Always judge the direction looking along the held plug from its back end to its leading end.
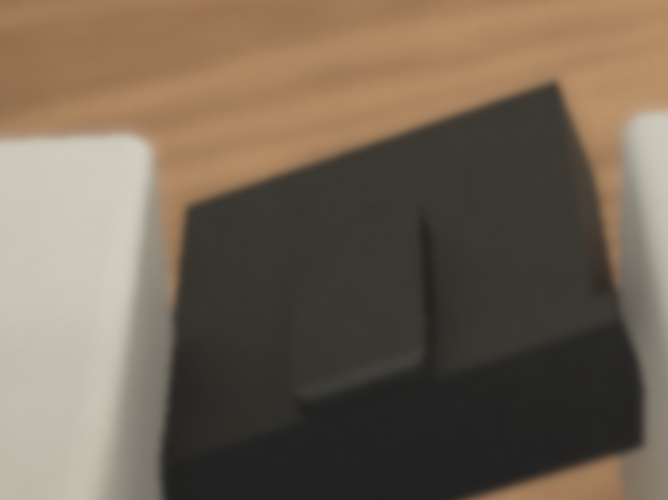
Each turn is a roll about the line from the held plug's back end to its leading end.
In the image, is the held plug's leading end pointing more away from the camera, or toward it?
away
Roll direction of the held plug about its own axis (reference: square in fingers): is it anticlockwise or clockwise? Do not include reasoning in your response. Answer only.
anticlockwise
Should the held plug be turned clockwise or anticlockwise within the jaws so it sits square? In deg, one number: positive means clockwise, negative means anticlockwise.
19
